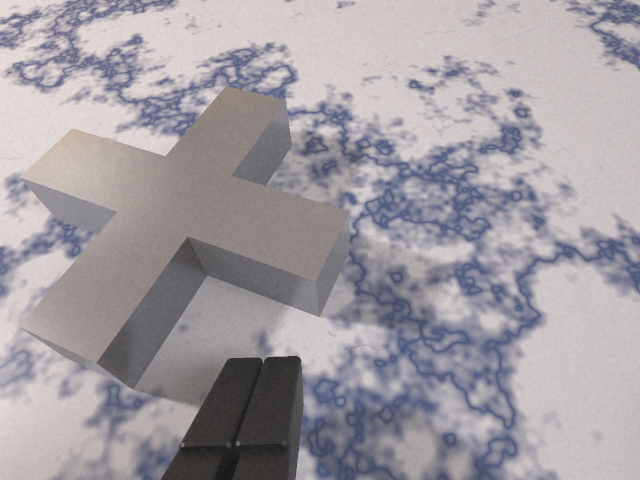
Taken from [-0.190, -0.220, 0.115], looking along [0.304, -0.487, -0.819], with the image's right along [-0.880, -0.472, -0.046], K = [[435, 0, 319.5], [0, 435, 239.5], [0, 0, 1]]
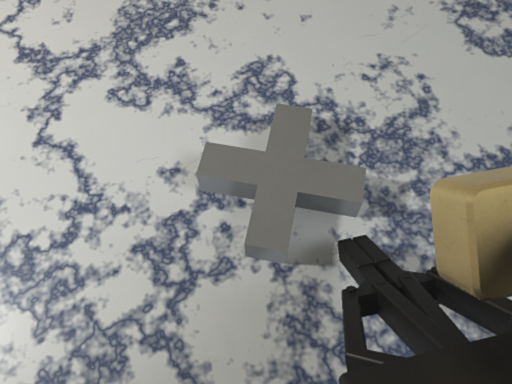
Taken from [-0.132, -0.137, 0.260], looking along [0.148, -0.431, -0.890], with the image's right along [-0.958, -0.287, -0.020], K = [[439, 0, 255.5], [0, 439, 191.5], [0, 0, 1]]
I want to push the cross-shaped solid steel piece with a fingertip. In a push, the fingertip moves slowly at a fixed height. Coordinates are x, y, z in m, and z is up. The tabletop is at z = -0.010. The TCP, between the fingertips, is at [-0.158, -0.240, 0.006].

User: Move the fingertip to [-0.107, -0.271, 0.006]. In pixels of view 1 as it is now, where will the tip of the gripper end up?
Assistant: [182, 222]

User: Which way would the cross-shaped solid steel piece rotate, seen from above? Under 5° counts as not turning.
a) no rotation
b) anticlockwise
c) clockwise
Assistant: a

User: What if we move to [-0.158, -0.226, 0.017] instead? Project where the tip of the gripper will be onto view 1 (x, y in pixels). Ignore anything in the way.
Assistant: [222, 426]
